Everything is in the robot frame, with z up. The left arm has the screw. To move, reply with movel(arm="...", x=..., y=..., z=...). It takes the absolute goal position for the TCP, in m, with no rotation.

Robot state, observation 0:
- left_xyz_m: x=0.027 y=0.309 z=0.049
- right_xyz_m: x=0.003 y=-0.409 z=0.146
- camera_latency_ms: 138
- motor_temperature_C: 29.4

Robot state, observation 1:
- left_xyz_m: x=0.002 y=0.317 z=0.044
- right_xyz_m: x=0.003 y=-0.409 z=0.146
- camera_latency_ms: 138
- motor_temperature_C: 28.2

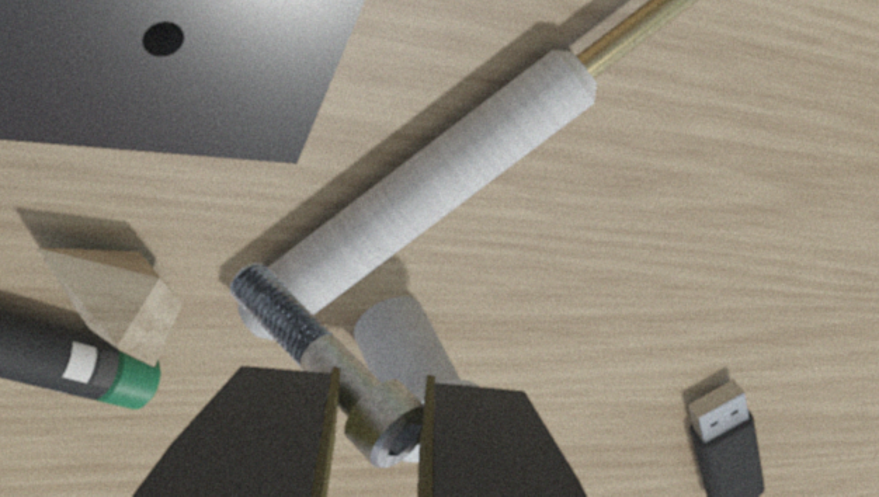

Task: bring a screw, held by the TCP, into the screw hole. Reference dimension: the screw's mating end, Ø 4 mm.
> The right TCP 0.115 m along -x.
movel(arm="right", x=-0.112, y=-0.409, z=0.146)
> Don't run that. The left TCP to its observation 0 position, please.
movel(arm="left", x=0.027, y=0.309, z=0.049)
